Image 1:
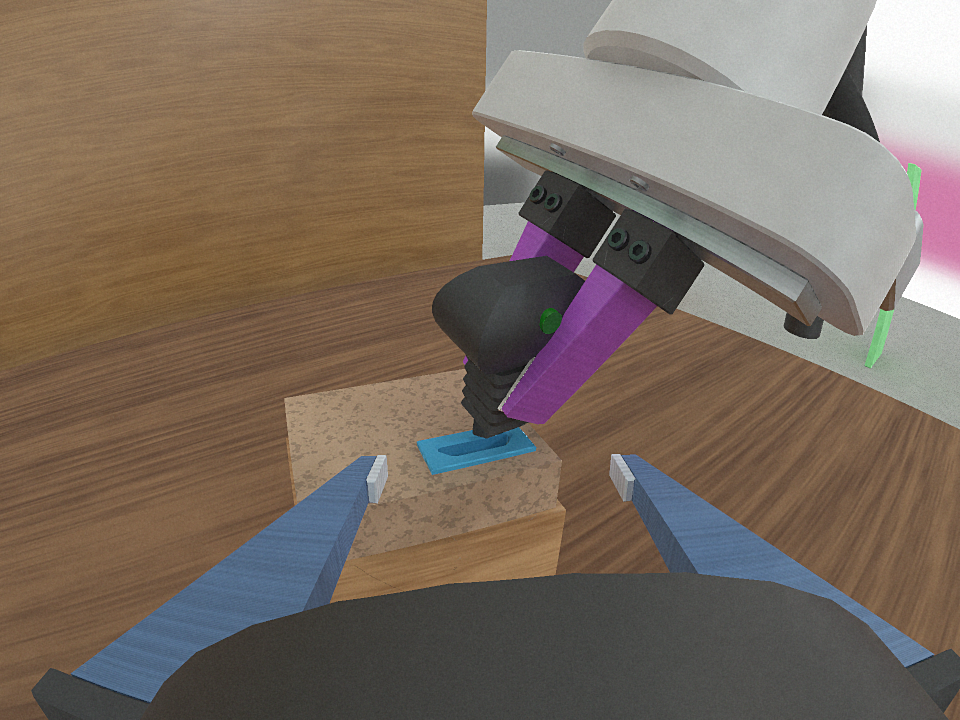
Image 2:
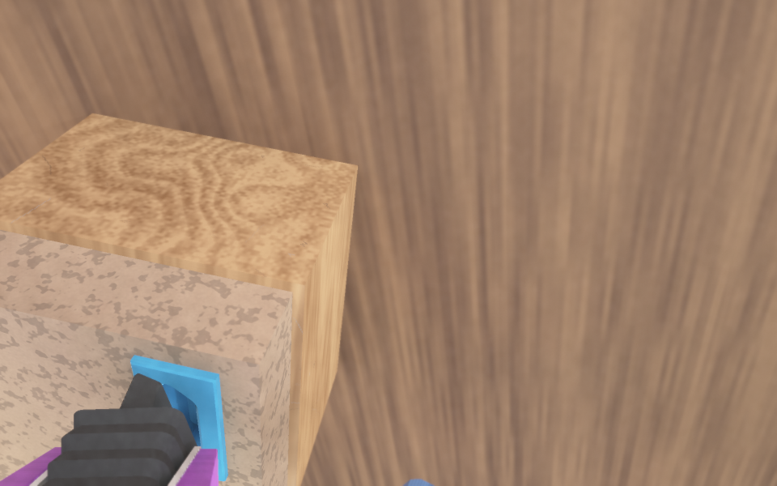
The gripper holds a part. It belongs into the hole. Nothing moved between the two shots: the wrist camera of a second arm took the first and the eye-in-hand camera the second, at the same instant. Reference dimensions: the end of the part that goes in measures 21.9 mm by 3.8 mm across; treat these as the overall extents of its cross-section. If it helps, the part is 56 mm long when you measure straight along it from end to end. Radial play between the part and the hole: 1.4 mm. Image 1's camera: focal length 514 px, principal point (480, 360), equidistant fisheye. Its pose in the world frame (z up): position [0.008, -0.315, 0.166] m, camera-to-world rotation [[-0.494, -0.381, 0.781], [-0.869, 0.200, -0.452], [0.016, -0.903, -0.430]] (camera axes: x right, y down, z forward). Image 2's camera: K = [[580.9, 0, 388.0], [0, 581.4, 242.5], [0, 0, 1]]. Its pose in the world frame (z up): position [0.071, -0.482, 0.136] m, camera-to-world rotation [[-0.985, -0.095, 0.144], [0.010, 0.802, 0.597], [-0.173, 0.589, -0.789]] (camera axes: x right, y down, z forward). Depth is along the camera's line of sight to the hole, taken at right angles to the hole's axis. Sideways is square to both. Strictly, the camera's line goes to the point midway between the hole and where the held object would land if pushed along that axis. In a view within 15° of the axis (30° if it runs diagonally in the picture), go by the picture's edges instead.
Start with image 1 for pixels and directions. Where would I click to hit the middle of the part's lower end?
(503, 428)

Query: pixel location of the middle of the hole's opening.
(476, 443)

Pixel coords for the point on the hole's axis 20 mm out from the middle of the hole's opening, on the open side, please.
(476, 389)

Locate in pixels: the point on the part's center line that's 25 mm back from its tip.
(513, 365)

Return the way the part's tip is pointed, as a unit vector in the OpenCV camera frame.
[-0.09, 0.82, 0.56]

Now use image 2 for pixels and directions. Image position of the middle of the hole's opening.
(180, 427)

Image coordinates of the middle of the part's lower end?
(163, 409)

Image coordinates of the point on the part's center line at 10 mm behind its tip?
(145, 457)

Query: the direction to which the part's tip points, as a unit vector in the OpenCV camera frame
[0.00, -0.61, 0.80]

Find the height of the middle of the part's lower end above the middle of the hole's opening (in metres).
0.0031 m

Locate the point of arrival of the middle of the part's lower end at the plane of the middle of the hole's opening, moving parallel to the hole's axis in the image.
(171, 396)

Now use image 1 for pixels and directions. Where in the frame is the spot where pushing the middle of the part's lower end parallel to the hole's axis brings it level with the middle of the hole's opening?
(503, 436)

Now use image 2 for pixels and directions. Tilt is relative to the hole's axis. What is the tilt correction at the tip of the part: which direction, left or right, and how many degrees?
Right, 9°

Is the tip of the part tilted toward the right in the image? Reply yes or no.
no

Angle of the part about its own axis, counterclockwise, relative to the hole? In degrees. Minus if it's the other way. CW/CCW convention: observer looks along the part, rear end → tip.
+10

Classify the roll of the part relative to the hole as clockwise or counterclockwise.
Counterclockwise

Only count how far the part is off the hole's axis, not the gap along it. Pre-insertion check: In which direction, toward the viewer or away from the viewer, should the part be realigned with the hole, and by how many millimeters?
Away from the viewer, 8.8 mm

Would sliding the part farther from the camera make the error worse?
No

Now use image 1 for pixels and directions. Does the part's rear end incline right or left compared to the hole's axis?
Right

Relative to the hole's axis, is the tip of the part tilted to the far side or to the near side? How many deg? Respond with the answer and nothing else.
Far side, 9°

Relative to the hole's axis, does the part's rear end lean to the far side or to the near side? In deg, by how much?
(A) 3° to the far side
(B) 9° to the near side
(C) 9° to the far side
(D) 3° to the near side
B
